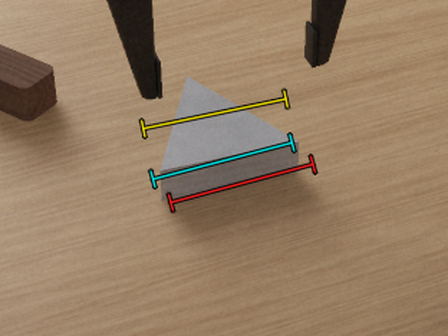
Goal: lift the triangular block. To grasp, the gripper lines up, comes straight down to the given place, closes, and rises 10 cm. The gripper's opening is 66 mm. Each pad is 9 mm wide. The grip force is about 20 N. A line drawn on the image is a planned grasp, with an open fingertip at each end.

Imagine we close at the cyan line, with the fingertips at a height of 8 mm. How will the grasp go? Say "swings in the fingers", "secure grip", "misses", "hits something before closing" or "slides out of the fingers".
secure grip
